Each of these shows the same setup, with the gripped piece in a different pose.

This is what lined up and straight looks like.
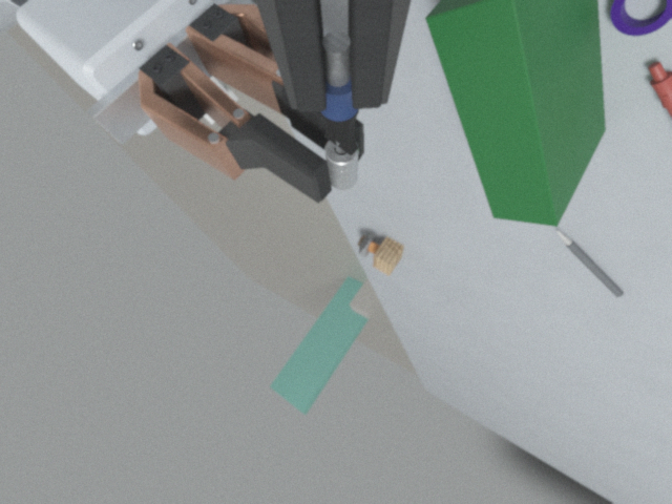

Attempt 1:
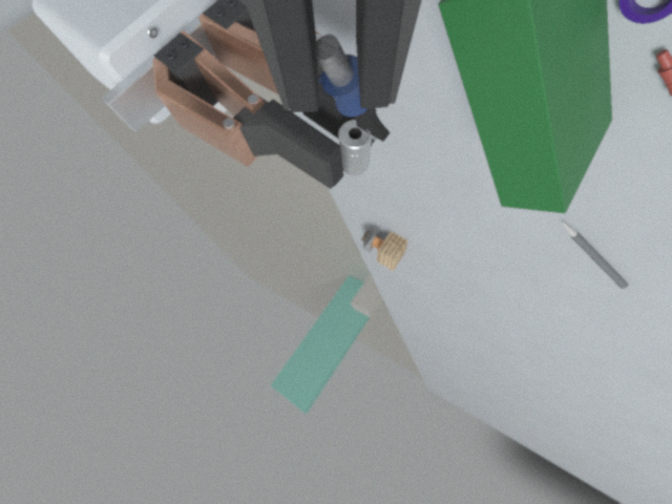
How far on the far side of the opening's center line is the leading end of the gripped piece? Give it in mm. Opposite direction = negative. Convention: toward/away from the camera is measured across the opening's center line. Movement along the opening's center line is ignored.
-2

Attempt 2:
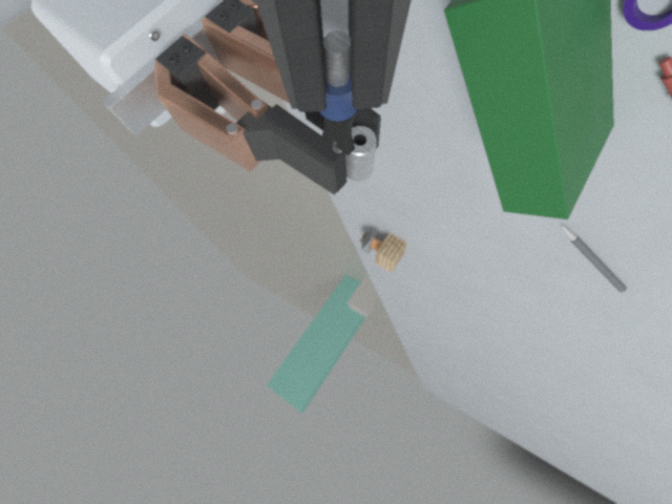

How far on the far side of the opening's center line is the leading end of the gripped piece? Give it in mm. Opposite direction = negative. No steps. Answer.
-4
